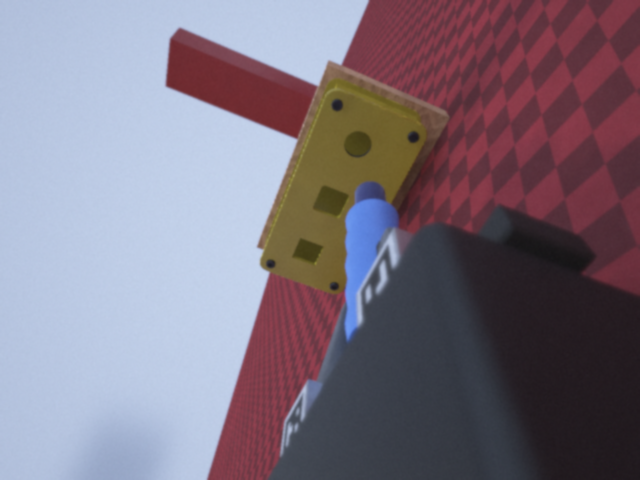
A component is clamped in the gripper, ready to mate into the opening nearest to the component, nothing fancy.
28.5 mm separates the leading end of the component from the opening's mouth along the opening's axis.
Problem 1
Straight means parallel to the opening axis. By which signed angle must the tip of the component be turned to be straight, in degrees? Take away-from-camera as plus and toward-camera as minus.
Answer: +3.3°
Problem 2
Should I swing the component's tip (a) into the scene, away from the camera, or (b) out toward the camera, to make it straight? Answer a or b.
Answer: a
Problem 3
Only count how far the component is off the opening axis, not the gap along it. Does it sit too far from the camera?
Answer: Yes.
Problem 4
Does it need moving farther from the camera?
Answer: No.
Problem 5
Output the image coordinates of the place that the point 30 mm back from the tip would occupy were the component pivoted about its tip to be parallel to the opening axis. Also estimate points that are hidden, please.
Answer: [374, 237]
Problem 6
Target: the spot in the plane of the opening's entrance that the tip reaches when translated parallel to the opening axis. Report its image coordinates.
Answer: [366, 163]
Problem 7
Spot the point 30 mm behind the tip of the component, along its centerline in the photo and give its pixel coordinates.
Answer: [373, 242]
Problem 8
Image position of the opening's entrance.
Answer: [357, 144]
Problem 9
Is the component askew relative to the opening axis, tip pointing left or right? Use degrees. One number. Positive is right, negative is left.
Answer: 0.3
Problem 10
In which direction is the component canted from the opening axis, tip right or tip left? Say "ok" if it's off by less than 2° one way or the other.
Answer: ok
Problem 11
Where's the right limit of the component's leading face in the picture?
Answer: [384, 192]
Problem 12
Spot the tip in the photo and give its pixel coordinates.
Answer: [369, 194]
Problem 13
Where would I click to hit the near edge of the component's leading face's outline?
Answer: [368, 181]
